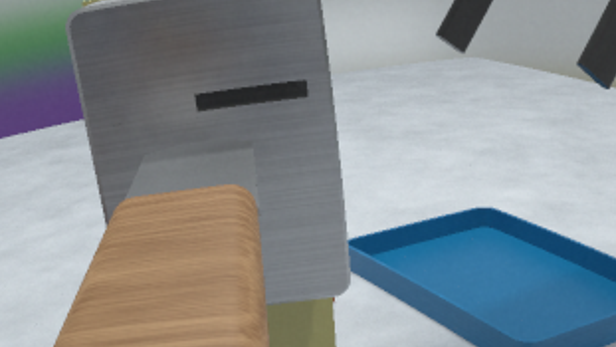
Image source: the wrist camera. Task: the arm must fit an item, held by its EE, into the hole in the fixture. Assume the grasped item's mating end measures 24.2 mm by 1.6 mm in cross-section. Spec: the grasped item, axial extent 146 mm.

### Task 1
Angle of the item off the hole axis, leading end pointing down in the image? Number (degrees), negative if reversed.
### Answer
0
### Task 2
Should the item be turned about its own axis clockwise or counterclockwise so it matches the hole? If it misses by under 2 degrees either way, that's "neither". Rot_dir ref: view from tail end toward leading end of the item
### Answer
neither
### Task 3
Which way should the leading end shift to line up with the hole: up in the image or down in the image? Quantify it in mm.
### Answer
10.5 mm up
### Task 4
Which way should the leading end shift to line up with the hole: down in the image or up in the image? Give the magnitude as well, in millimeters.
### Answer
10.5 mm up
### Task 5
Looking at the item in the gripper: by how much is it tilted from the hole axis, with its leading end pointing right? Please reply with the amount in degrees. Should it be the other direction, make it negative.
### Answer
3
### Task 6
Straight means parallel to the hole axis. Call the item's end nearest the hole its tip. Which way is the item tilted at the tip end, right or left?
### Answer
Right
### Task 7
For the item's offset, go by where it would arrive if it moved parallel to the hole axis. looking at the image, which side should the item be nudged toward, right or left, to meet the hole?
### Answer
right
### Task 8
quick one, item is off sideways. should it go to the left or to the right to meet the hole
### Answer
to the right
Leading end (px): (199, 143)
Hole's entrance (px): (251, 95)
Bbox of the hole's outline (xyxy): [194, 79, 308, 112]
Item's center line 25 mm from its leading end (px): (195, 168)
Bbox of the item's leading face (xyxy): [179, 139, 220, 147]
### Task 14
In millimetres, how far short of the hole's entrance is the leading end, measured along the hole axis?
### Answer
Can't tell exactly when looking along the axis: probably 0 to 18 mm. A look from the side would help.
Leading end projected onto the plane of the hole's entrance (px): (199, 136)
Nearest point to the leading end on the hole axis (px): (254, 101)
